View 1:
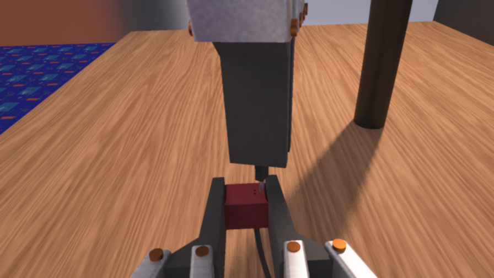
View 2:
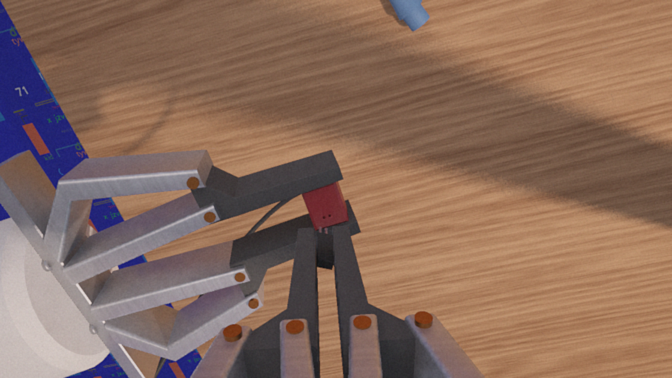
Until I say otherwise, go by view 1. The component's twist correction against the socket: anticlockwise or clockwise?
The twist correction is anticlockwise.
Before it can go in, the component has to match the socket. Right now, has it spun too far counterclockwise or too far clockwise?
clockwise
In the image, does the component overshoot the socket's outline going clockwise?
Yes.
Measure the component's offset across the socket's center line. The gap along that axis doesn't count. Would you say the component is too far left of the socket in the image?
No
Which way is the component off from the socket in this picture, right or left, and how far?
Right, 3.1 mm
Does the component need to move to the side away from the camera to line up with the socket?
Yes
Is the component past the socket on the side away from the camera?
No
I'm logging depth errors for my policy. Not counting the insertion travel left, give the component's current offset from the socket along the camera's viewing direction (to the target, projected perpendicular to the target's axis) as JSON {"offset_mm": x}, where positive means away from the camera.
{"offset_mm": -2.7}
